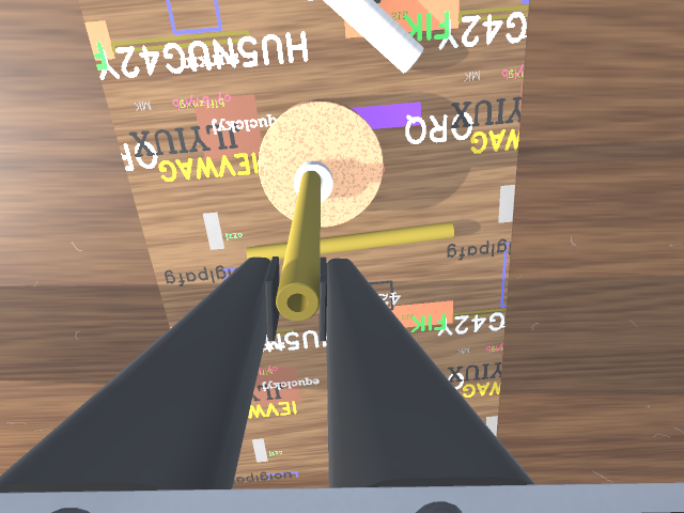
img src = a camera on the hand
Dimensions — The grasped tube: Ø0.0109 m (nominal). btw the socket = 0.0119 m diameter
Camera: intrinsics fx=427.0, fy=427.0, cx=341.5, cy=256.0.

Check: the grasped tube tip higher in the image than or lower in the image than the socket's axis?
higher
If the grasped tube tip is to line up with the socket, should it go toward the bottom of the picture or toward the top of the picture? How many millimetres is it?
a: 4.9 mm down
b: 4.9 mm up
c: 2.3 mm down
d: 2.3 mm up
c
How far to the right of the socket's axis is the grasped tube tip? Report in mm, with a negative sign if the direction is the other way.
-1.2
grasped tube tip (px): (311, 180)
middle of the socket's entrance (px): (313, 184)
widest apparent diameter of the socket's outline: 22 px
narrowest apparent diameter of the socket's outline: 21 px
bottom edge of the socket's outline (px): (313, 194)
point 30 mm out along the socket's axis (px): (312, 198)
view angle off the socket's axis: 13 degrees
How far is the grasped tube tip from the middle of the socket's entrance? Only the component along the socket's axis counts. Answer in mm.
Hard to tell from nearly end-on: about 0 to 5 mm. A side view would settle it.
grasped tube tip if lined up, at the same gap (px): (313, 184)
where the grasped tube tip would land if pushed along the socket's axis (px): (311, 180)
